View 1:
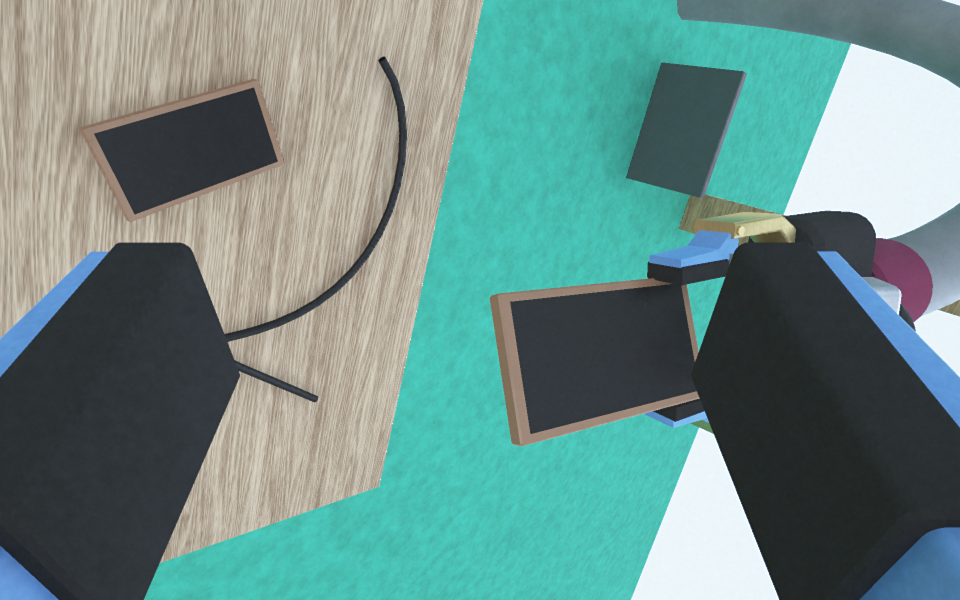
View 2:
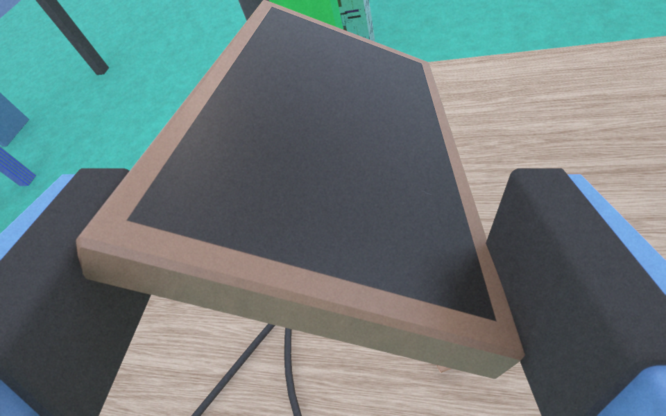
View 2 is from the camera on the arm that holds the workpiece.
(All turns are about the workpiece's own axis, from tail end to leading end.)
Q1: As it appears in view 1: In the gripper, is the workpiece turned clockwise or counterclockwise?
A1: counterclockwise

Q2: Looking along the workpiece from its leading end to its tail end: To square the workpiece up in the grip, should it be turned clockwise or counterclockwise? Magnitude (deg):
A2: clockwise, 18.7°
